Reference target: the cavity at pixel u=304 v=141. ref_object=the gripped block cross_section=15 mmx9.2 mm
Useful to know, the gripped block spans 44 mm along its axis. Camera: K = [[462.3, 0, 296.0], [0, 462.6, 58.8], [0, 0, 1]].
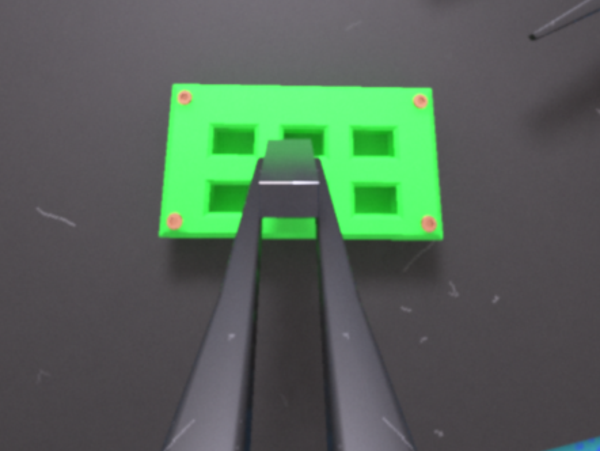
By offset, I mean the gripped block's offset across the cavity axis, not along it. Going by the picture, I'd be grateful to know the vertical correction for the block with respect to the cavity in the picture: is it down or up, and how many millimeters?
Up, 5 mm

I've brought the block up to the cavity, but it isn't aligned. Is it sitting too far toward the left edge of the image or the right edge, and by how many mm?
The left edge, 6 mm

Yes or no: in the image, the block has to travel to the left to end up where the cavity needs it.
No

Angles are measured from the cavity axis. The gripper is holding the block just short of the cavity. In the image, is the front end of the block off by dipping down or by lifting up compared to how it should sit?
up
